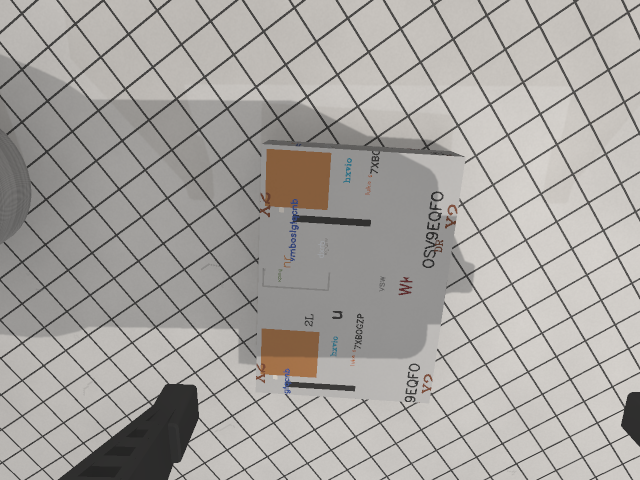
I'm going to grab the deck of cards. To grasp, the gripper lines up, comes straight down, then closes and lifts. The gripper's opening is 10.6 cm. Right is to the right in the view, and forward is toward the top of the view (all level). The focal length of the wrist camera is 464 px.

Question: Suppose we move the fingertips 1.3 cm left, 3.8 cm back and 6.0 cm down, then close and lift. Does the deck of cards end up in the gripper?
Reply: No
